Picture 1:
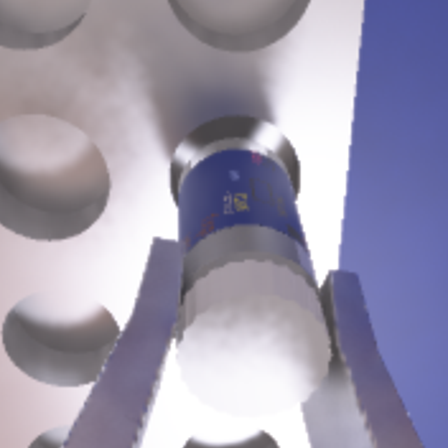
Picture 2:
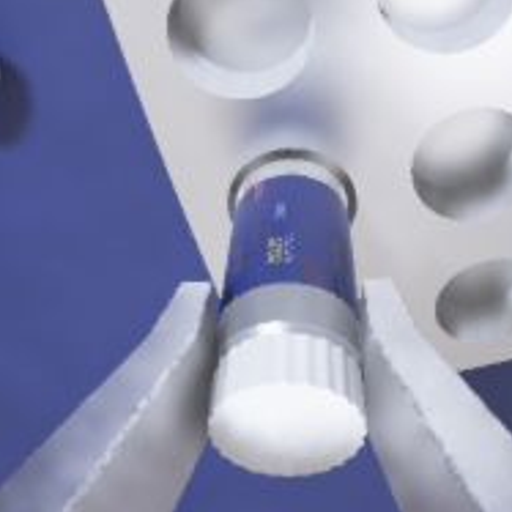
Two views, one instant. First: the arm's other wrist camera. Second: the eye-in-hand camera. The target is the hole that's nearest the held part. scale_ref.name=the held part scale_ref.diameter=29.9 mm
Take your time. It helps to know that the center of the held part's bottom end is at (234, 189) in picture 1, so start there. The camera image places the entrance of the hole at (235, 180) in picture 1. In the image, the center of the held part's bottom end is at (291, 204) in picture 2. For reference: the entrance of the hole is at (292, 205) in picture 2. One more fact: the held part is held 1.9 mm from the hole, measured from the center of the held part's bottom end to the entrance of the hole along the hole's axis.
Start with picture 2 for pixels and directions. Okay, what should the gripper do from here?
It's lined up and straight, so slide it straight in.
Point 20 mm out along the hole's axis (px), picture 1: (239, 212)
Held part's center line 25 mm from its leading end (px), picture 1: (239, 232)
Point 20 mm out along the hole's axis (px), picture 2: (291, 249)
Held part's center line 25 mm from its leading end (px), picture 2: (290, 261)
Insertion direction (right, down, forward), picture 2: [-0.01, -0.50, 0.87]
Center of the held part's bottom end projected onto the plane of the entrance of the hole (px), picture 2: (291, 200)
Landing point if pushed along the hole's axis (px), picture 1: (234, 186)
